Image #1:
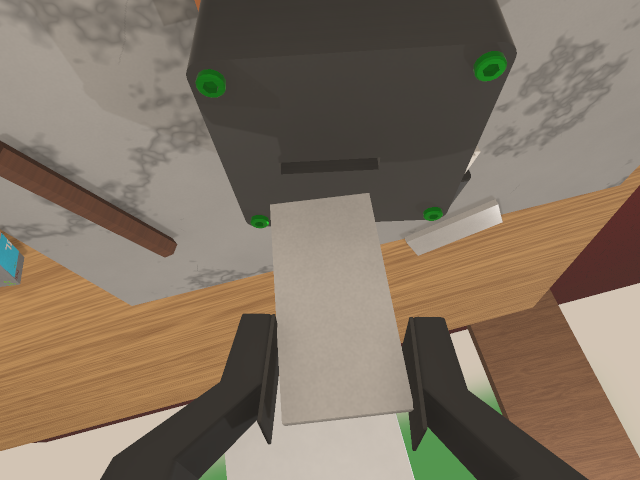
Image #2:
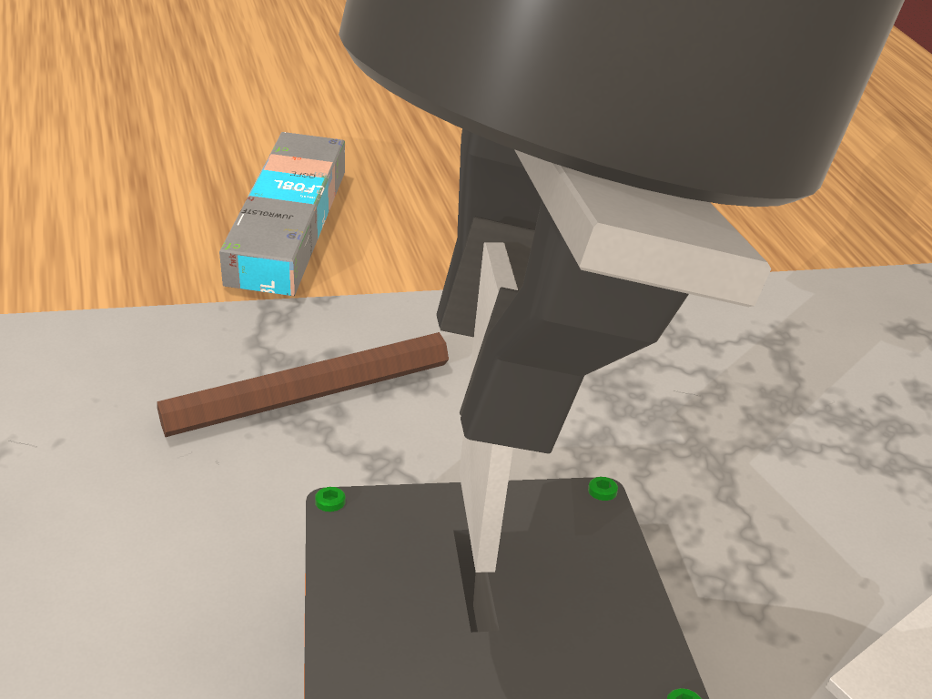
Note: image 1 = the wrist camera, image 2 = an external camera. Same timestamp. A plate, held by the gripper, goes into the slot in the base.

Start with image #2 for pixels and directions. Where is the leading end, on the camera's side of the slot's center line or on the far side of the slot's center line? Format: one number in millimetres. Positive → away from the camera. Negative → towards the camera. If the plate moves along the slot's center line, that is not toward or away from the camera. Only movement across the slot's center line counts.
3

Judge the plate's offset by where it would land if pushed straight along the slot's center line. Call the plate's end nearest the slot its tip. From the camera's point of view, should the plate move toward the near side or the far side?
Toward the near side.

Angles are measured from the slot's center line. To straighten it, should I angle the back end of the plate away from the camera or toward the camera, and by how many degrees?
Away from the camera, 5 degrees

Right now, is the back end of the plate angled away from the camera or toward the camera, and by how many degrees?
Toward the camera, 5 degrees

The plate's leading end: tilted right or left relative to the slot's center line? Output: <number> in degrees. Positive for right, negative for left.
-2

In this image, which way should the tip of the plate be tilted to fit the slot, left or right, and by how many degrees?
Right, 2 degrees

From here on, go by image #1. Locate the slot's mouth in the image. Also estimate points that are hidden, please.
[329, 166]

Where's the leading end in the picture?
[319, 201]

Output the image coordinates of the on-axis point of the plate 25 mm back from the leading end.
[330, 280]

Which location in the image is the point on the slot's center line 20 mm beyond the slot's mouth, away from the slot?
[331, 222]

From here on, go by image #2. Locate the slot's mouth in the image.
[475, 577]

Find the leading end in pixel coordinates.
[476, 520]

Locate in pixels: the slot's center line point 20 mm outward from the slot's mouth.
[480, 502]

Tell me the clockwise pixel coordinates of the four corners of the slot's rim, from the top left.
[453, 530], [478, 529], [499, 630], [470, 632]

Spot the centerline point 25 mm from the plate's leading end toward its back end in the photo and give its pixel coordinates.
[487, 427]

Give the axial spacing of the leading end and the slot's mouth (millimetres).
13

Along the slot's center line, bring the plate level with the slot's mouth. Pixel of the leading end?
[472, 567]

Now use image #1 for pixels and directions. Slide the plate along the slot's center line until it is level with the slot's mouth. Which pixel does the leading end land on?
[318, 166]
